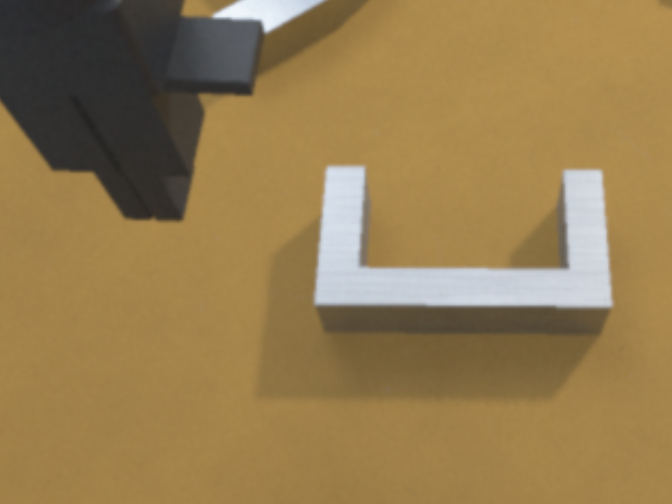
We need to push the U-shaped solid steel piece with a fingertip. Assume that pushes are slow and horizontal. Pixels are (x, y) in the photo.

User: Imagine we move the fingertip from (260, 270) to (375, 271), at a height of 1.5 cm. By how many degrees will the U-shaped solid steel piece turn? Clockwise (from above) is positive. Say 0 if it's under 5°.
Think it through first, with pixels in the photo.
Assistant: In the photo, it goes mostly right.
The center of mass is at (463, 270).
The push's line passes through the center of mass.
Pushing right, through the center of mass, slides it with almost no turn.
Answer: 0
